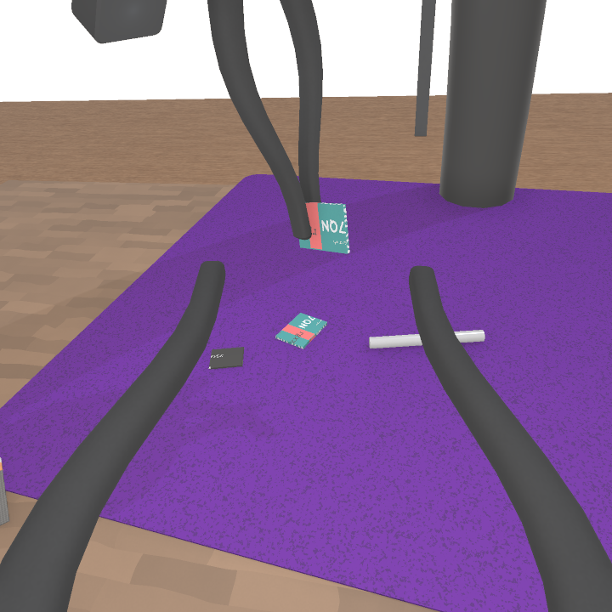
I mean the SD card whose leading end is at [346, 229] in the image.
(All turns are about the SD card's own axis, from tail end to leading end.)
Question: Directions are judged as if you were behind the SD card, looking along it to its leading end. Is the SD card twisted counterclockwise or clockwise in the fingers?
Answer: Counterclockwise

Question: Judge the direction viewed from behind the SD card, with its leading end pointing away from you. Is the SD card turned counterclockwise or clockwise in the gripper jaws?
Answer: Counterclockwise

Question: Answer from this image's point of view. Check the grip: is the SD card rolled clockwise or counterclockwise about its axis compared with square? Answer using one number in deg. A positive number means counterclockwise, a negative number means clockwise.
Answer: -9

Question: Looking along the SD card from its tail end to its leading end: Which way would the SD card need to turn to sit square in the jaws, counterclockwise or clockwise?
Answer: Clockwise
